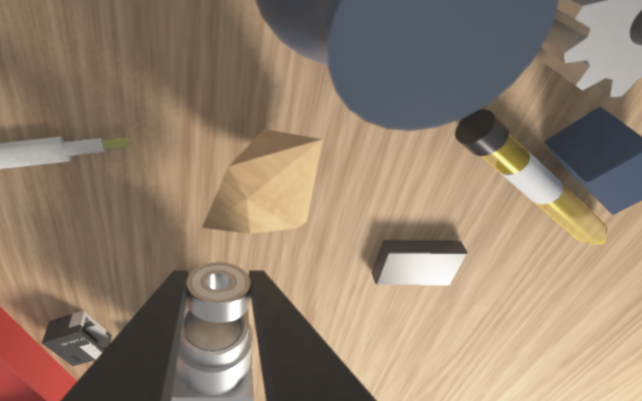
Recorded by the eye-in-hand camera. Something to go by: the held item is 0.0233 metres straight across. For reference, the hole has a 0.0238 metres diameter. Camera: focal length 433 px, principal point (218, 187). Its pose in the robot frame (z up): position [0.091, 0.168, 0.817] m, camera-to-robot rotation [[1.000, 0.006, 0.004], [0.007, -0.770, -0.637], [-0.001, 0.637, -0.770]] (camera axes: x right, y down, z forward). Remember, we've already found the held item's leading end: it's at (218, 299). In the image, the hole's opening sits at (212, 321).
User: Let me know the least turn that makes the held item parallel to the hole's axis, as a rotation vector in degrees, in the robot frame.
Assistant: [13, 0, 0]
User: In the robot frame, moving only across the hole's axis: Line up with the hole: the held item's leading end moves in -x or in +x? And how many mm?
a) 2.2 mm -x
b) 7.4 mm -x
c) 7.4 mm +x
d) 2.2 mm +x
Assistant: a
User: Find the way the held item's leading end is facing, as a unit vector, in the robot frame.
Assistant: [0.01, -0.98, 0.22]
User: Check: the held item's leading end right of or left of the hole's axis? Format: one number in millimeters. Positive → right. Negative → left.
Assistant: +2.2
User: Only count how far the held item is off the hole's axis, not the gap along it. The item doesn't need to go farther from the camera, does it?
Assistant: Yes, it does.
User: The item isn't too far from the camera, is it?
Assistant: No, it isn't.
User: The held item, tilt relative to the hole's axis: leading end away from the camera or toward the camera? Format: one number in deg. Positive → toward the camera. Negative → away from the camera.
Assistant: +13
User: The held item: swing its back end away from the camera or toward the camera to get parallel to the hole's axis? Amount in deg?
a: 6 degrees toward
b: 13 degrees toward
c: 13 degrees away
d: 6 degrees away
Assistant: b
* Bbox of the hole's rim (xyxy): [183, 297, 241, 348]
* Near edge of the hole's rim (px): (212, 348)
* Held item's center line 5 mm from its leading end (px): (218, 288)
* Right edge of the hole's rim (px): (241, 321)
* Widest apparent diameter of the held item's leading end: 63 px
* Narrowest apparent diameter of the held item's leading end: 43 px
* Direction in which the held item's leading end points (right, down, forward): [0.00, 0.89, 0.45]
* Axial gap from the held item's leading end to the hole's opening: 21.7 mm
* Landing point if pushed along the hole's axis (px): (218, 332)
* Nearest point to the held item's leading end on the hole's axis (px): (212, 288)
